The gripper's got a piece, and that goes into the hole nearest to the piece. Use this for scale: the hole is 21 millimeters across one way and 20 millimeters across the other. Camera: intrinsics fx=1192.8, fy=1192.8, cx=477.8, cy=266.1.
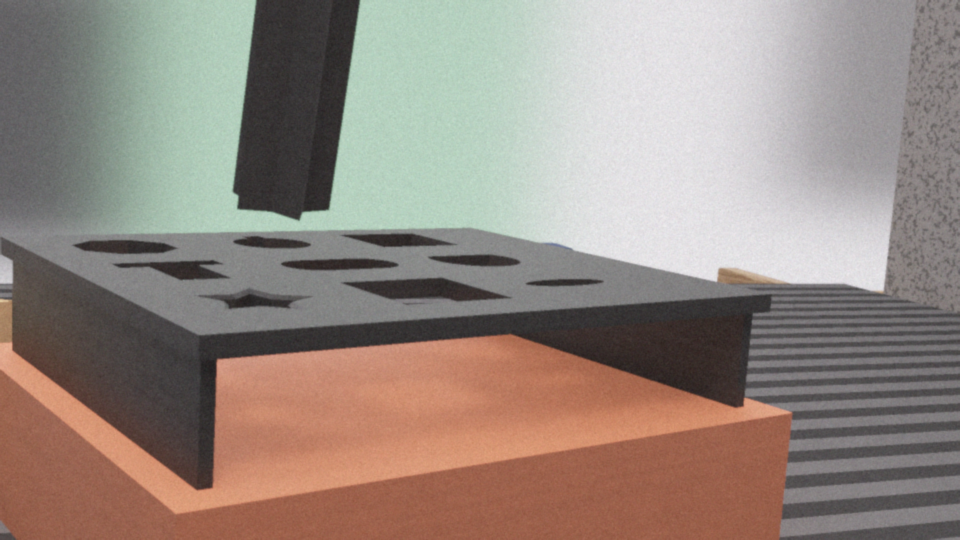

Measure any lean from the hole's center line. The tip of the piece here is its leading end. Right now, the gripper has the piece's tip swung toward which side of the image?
Left
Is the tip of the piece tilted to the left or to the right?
The tip is tilted to the left.
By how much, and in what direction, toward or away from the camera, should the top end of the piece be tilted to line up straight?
9° away from the camera
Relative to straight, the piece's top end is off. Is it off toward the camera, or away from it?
toward
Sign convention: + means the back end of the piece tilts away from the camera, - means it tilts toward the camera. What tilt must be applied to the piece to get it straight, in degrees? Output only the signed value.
+9
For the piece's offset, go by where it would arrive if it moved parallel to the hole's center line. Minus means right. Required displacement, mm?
3.2 mm
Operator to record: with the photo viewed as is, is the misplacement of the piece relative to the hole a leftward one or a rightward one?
Rightward
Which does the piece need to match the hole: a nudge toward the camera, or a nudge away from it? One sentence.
It needs a nudge toward the camera.
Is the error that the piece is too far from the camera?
Yes
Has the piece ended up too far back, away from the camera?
Yes
